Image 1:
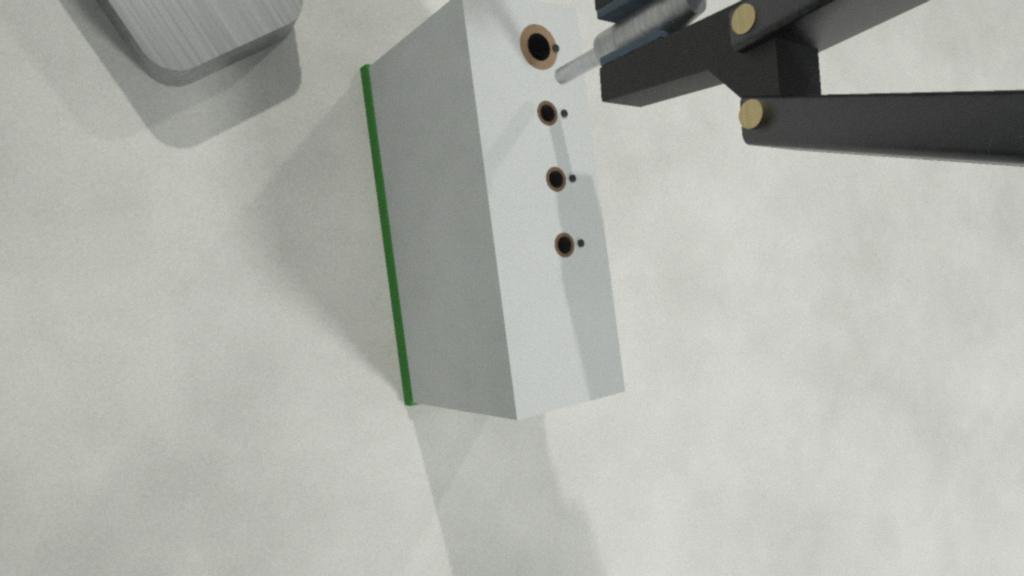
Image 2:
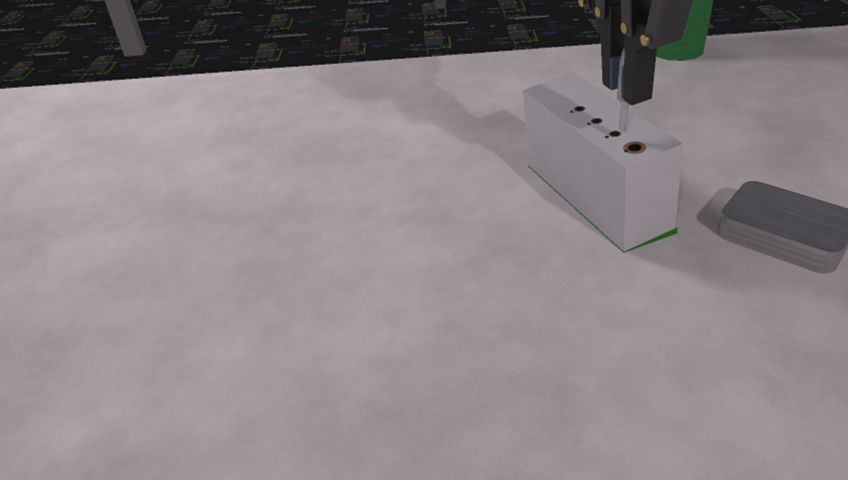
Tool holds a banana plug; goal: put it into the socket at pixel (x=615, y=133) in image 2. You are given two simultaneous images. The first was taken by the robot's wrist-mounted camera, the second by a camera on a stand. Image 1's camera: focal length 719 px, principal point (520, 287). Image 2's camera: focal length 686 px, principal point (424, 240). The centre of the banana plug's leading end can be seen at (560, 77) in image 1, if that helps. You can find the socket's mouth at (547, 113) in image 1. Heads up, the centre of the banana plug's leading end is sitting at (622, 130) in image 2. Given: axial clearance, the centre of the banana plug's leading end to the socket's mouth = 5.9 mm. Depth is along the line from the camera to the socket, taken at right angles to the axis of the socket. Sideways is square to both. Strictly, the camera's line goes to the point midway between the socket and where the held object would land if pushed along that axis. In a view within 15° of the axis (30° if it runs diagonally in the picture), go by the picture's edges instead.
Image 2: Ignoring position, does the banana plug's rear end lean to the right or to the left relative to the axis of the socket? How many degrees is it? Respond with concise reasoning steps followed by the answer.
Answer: Tip at (622, 130)
10 mm back along its center line: (624, 112)
If it were straight, that would be at (623, 112)
The difference has a component of 1.0 px to the right
At about 2.13 px/mm, that's 1.0 / 2.13 = 0.5 mm
Its rear end leans asin(0.5 / 10) = 3° that way, so its tip points to the left
Answer: right, 3 degrees

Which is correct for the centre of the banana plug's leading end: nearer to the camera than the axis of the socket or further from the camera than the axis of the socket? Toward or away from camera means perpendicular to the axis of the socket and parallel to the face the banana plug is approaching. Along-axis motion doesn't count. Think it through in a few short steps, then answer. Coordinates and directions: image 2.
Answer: Image 2: tip at (622, 130), socket at (615, 133)
Image 1: tip at (560, 77), socket at (547, 113)
Let g be the gap along the axis, d the offset away from image 2's camera, and s the offset to the right in image 2
s ≈ 3.7 mm
In image 2 it looks 1.8 mm out along the axis: 0.84 g + 0.54 d = 1.8
In image 1 it looks 5.9 mm out along the axis: 0.64 g - 0.64 d - 0.43 s = 5.9
Solving: g = 5.9 mm, d = -5.8 mm
Answer: nearer
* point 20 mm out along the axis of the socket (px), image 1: (601, 89)
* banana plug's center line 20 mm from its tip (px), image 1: (613, 46)
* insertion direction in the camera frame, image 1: [-0.56, 0.06, 0.83]
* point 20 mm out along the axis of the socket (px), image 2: (615, 99)
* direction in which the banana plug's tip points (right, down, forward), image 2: [0.12, 0.76, 0.64]
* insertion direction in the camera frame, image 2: [0.17, 0.75, 0.64]
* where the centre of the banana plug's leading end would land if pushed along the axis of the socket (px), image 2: (622, 140)
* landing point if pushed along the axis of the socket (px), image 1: (545, 84)

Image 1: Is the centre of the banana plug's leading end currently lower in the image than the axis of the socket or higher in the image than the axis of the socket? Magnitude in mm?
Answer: higher, 6.3 mm

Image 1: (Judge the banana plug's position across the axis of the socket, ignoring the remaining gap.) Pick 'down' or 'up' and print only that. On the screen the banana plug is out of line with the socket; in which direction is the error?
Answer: up
